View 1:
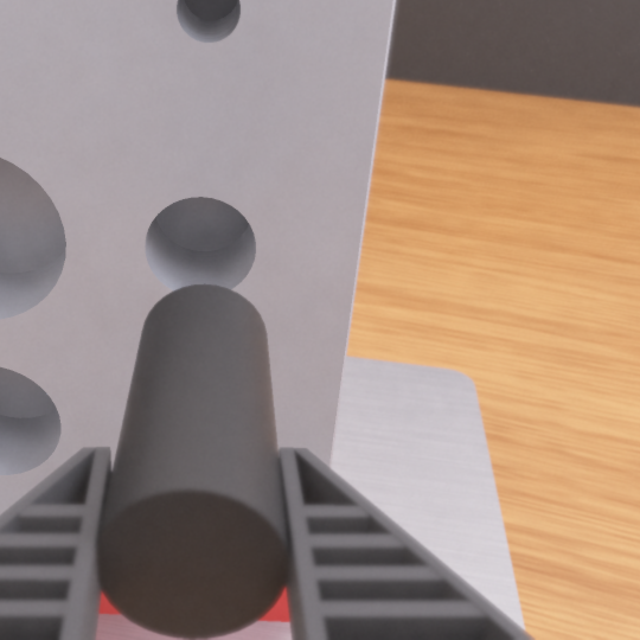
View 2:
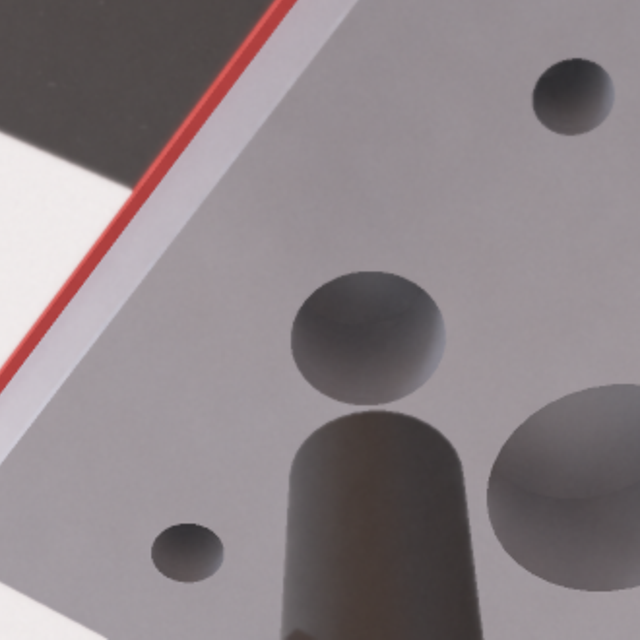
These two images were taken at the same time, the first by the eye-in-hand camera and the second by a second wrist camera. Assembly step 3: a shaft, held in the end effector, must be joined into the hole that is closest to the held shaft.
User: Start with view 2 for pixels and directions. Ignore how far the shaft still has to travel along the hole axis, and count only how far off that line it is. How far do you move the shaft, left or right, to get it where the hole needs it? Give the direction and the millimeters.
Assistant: 0.7 mm right

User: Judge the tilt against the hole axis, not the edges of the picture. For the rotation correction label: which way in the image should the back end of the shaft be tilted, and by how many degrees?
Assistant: Right, 2°

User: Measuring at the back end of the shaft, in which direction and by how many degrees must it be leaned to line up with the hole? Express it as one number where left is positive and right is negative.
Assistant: -2°

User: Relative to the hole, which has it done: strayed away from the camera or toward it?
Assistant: toward

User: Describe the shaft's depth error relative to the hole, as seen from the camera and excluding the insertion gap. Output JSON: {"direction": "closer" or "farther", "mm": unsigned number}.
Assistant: {"direction": "closer", "mm": 1.8}

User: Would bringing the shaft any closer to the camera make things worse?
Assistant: Yes

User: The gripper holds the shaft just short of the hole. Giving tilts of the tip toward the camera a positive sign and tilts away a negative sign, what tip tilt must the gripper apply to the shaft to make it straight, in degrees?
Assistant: -3°

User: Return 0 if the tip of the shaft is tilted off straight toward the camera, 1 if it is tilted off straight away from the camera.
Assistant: 0
